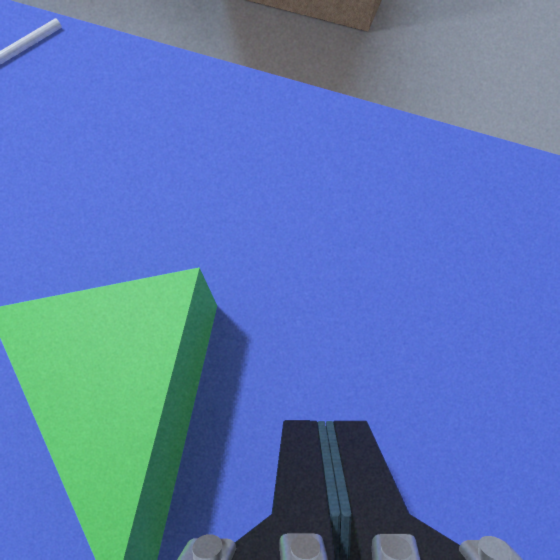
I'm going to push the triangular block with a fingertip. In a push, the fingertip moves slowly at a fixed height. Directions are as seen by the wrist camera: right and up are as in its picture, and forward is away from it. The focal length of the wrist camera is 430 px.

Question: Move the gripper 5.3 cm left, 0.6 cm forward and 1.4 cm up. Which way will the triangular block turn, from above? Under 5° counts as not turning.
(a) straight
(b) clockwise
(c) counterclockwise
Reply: a

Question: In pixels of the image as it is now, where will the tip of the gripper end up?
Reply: (124, 384)

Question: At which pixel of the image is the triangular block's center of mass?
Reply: (123, 384)

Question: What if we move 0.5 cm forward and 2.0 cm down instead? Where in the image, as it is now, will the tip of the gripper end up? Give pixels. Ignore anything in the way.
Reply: (322, 516)
